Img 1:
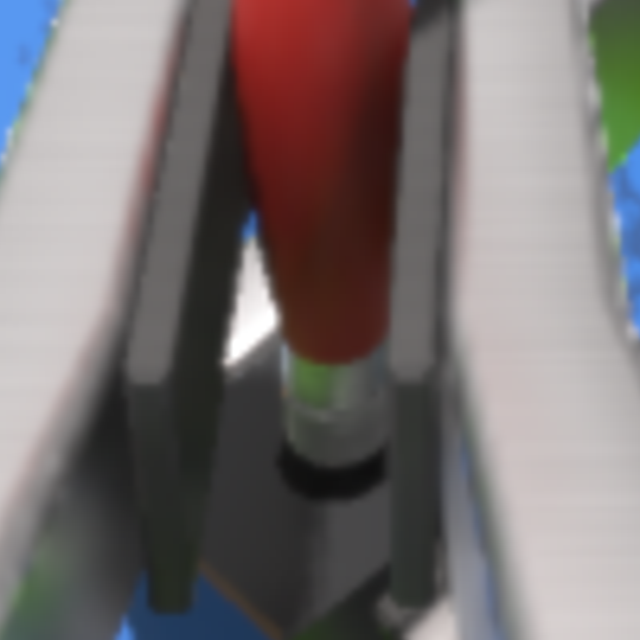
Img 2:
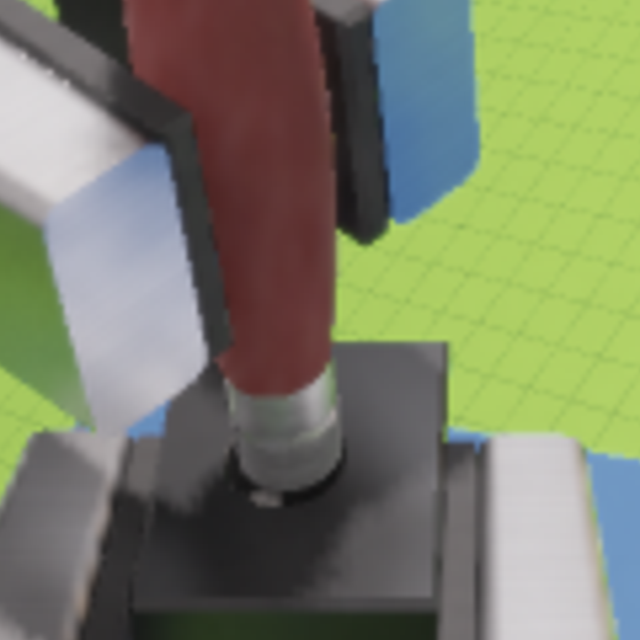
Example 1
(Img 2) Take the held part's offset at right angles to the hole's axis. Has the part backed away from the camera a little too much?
No
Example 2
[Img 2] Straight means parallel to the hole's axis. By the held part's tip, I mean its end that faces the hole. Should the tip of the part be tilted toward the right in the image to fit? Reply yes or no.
no
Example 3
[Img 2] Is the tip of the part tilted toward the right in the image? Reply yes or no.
yes
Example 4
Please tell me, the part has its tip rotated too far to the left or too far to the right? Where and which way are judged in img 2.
Too far to the right.
